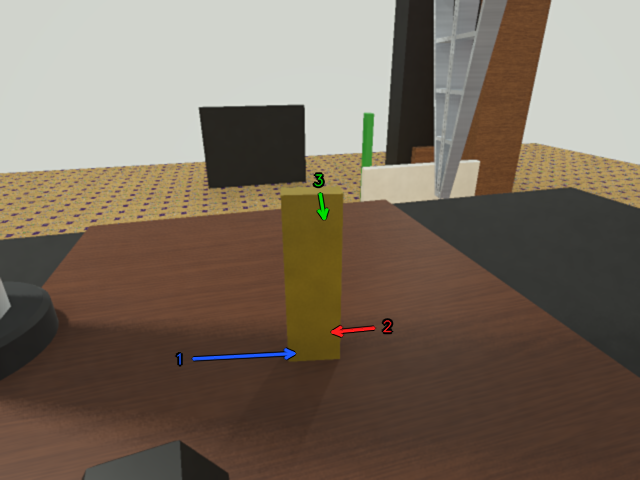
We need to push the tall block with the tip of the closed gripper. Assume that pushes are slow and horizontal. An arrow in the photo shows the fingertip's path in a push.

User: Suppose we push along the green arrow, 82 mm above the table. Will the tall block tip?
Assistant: Yes
